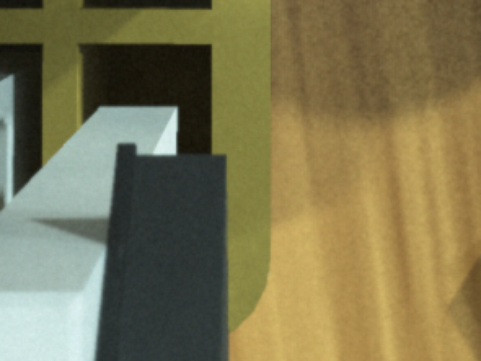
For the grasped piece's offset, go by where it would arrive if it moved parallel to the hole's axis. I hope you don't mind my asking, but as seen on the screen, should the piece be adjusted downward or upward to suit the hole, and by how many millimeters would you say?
Upward, 2.0 mm
